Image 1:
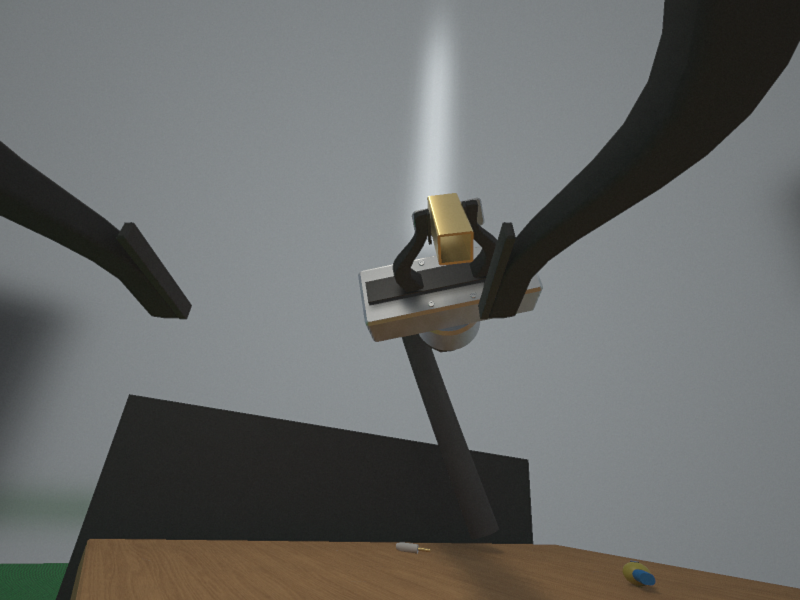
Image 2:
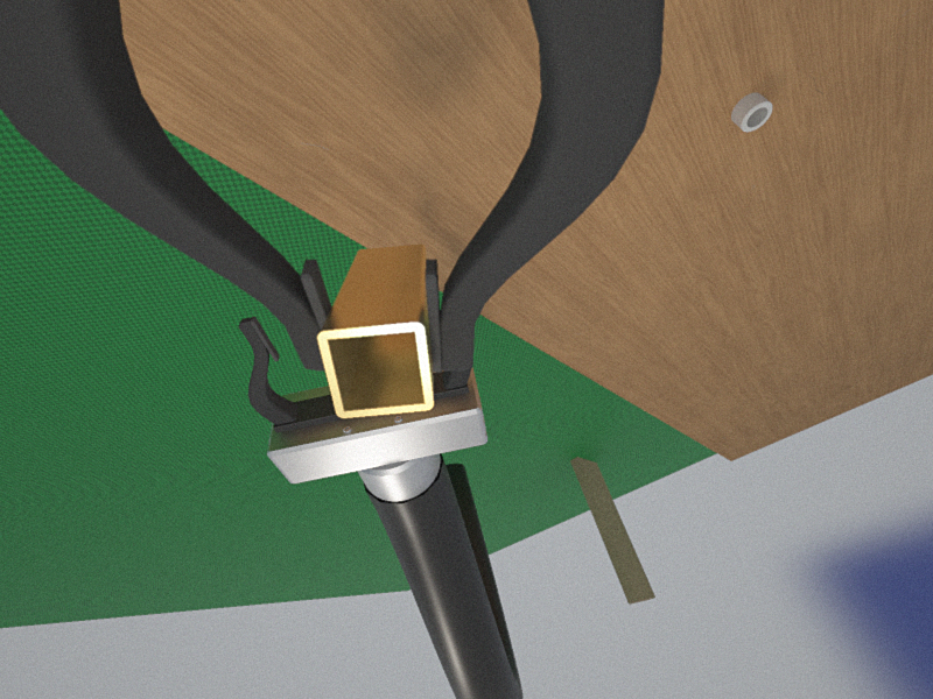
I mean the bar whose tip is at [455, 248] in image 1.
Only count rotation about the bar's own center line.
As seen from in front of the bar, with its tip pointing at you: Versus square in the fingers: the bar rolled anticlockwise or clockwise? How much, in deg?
Clockwise, 4°

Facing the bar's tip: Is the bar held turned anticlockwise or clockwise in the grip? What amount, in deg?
Clockwise, 4°

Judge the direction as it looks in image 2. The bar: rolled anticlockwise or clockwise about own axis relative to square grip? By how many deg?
Anticlockwise, 4°

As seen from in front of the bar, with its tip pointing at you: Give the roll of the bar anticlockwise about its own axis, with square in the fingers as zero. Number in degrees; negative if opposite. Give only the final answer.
-4
